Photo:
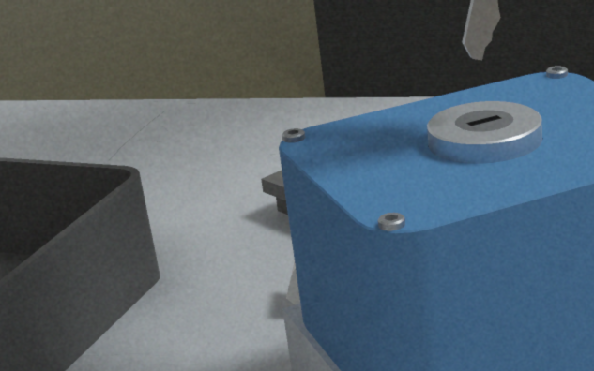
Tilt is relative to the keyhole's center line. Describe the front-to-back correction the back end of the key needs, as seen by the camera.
Leaning toward the camera

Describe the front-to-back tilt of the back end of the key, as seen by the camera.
Leaning away from the camera

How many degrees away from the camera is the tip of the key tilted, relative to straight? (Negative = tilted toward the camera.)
-9°

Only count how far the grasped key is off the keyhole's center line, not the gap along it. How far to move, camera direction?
1.4 mm toward the camera.

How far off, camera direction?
1.4 mm too far from the camera.

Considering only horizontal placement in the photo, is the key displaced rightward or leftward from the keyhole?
It's displaced leftward.

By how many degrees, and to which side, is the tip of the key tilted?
15° to the left
